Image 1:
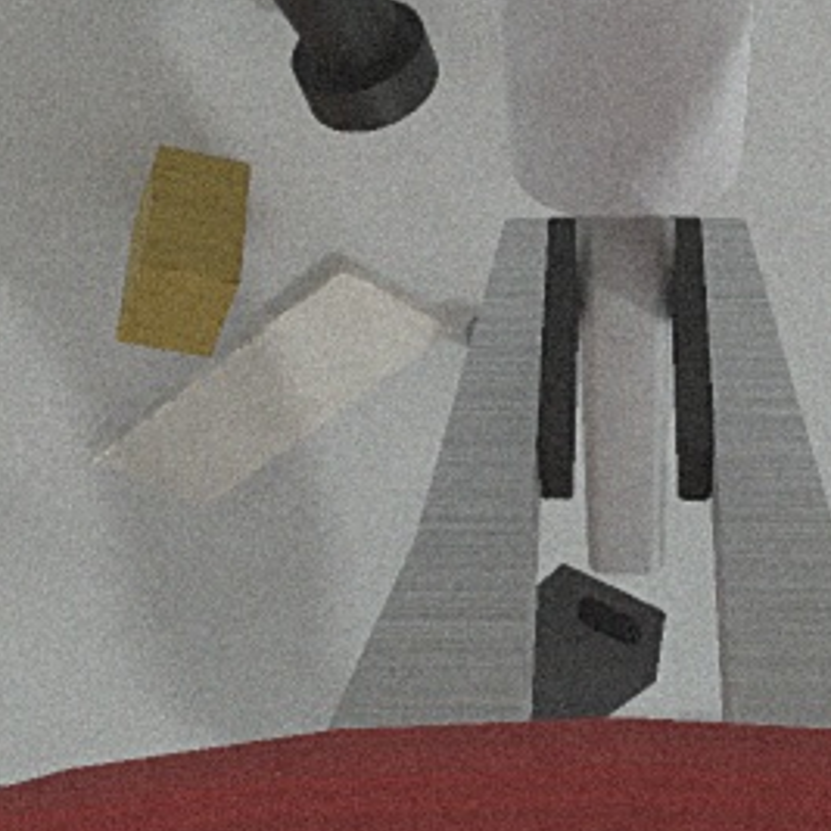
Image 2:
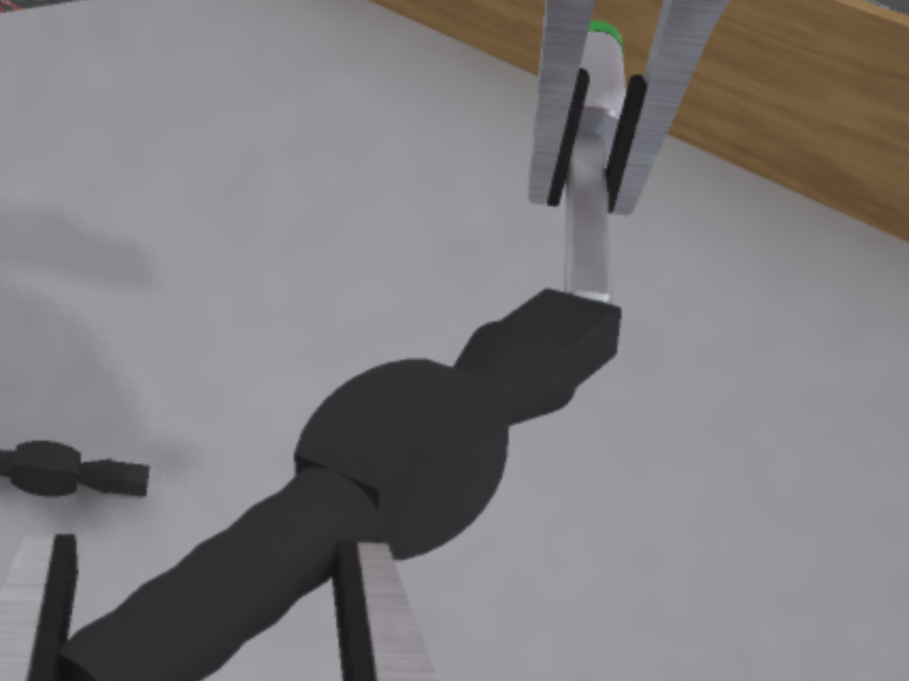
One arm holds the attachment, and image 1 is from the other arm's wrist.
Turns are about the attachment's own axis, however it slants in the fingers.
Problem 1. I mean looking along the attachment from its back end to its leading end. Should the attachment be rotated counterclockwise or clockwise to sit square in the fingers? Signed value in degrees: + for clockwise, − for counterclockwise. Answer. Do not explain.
9
